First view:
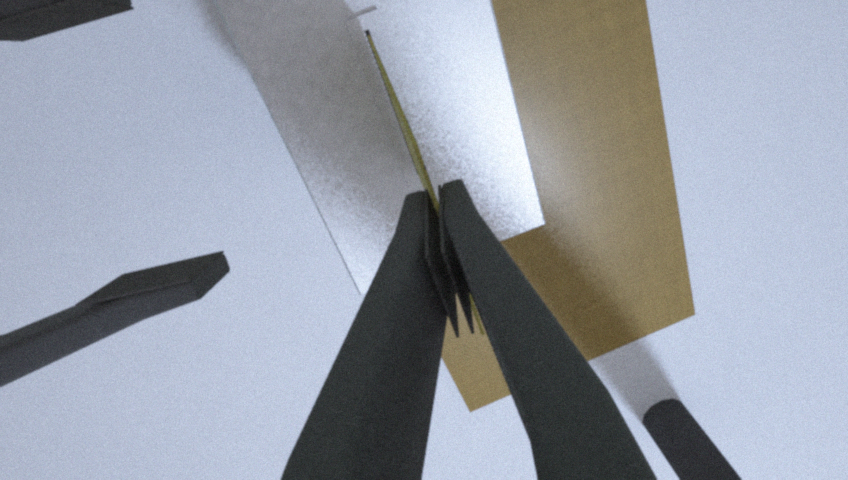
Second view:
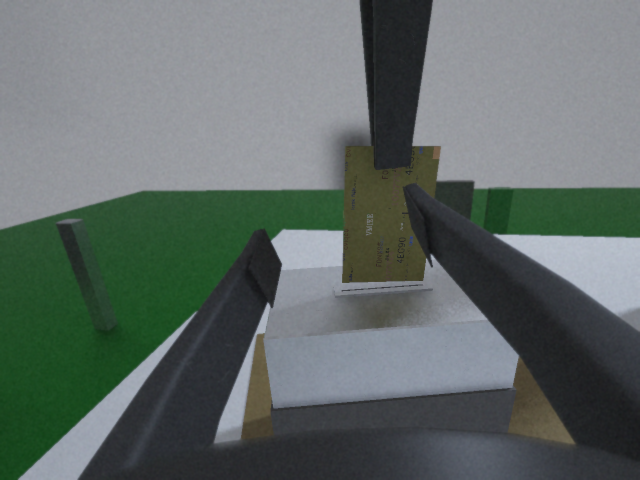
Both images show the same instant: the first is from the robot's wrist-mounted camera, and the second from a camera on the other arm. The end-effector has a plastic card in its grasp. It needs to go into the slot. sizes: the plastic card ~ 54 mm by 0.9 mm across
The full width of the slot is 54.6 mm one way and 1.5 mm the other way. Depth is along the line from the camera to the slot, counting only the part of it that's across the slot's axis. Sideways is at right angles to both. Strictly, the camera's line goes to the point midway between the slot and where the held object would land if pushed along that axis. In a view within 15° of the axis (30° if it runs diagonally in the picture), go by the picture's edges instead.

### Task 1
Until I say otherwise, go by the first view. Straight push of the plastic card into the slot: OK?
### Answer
Not yet. Tilt the plastic card's back end 3 deg toward the viewer, pivoting on its tip. Then push it straight in.
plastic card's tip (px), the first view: [396, 112]
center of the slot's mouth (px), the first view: [395, 107]
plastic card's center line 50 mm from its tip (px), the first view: [423, 177]
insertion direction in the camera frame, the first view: [-0.19, -0.49, 0.85]
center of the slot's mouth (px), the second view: [382, 287]
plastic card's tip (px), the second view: [382, 281]
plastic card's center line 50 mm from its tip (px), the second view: [388, 208]
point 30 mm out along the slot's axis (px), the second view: [383, 245]
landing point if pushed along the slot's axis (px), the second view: [382, 287]
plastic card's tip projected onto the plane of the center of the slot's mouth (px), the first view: [394, 108]
